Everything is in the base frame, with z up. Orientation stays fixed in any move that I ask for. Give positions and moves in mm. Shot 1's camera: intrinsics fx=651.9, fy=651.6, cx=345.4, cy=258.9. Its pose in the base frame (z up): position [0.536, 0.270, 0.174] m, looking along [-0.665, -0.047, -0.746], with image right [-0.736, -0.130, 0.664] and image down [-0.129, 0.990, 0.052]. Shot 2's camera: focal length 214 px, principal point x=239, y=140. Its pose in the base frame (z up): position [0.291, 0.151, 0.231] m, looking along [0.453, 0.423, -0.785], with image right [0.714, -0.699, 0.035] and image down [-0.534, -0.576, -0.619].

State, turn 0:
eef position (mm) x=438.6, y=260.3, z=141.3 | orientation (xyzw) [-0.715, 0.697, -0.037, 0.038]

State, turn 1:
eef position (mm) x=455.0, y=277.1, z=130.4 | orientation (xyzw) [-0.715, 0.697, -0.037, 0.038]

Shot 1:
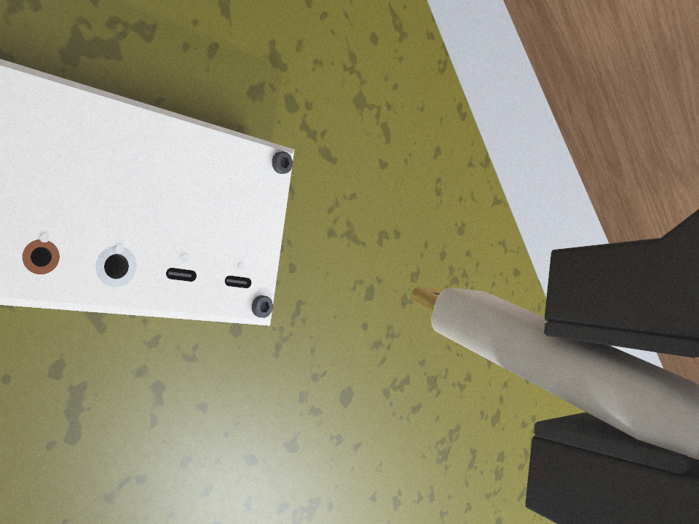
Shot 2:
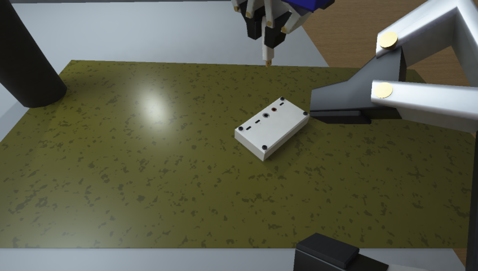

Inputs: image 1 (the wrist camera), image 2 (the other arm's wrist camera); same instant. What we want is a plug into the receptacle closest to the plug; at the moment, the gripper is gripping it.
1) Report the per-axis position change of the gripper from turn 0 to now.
x=16.4, y=16.8, z=-10.9

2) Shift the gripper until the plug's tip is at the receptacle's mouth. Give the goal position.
x=453.3, y=279.6, z=44.5

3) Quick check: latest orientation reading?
[-0.715, 0.697, -0.037, 0.038]
